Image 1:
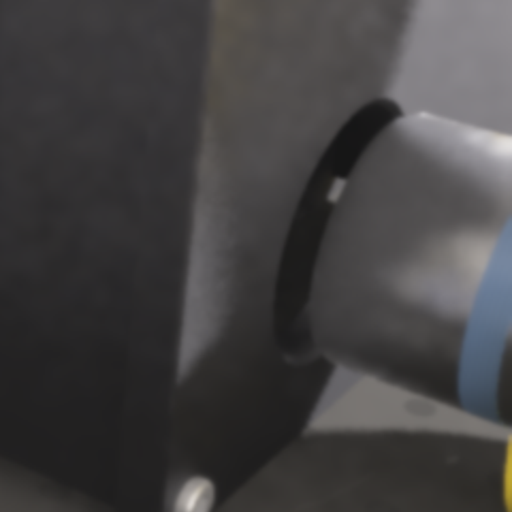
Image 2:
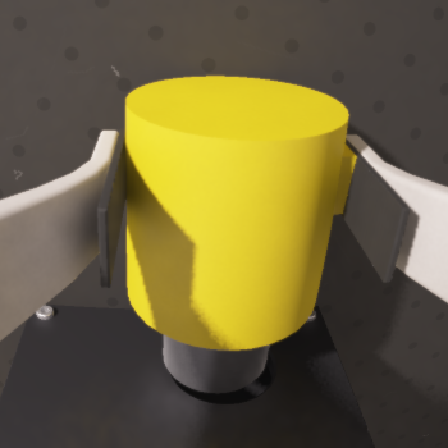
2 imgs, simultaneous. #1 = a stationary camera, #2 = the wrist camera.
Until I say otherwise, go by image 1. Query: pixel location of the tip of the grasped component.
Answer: [371, 237]
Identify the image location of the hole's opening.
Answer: [343, 234]
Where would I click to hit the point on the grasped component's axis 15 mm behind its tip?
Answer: [501, 279]
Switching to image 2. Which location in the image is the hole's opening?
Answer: [223, 364]
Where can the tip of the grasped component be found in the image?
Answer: [214, 357]
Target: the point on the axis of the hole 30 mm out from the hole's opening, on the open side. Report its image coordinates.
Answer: [233, 282]
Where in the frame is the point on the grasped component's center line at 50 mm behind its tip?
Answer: [229, 204]
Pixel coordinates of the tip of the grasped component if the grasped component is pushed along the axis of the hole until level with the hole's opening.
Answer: [213, 362]
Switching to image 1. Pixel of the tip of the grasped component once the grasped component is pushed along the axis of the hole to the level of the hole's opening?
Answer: [353, 232]
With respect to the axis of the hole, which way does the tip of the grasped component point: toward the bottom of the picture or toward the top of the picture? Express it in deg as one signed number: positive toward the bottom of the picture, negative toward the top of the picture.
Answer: 0
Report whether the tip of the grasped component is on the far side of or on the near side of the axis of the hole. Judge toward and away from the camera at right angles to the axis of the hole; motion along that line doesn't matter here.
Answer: far side
